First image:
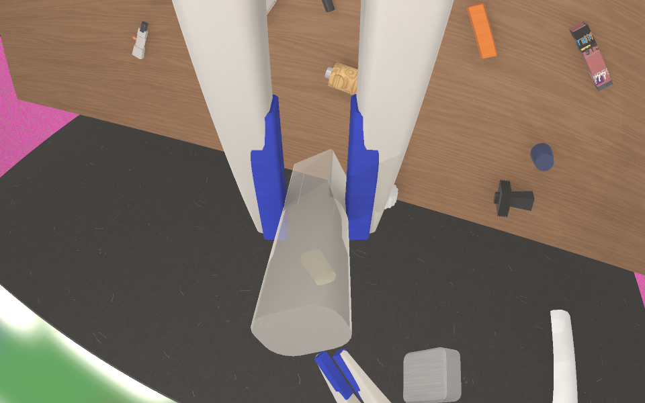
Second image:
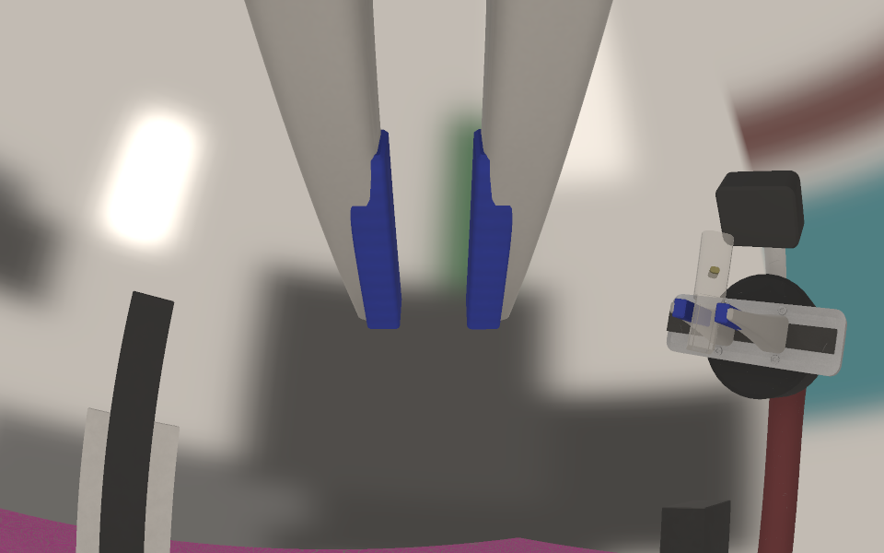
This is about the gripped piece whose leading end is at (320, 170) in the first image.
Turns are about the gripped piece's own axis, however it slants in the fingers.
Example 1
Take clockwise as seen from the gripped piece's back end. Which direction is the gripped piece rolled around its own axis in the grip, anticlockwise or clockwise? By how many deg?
26° anticlockwise
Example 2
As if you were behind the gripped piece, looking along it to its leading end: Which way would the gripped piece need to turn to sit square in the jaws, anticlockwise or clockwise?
clockwise
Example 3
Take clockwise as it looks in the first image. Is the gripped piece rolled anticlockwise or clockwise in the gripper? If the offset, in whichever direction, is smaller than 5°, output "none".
anticlockwise
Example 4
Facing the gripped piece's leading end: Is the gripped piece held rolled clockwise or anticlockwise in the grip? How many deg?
26° clockwise
